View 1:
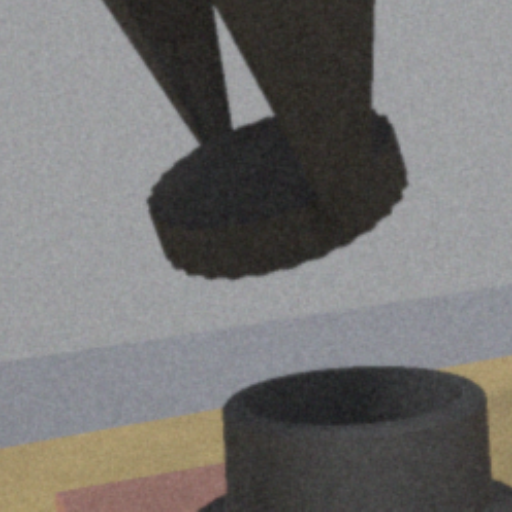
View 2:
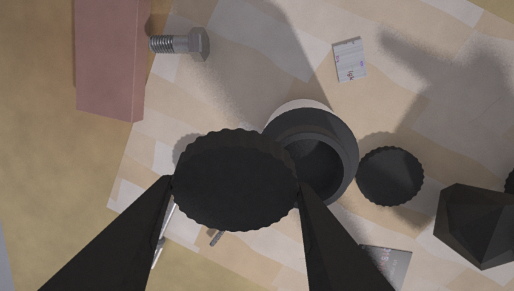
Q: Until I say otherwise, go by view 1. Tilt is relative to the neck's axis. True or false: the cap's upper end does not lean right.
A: true

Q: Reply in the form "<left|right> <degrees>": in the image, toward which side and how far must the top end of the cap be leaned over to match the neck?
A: right 14

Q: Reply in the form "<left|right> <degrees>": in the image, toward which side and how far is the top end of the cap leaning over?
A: left 14

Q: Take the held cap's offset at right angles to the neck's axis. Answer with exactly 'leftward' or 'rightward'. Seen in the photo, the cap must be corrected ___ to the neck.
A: rightward

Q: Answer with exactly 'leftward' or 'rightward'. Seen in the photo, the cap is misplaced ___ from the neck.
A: leftward

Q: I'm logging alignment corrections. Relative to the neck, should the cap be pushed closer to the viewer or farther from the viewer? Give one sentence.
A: It should be pushed closer to the viewer.

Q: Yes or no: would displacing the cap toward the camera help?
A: Yes

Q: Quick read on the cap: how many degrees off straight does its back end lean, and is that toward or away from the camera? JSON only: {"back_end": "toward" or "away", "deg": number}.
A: {"back_end": "toward", "deg": 20}

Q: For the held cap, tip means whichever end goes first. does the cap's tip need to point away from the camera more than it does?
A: no
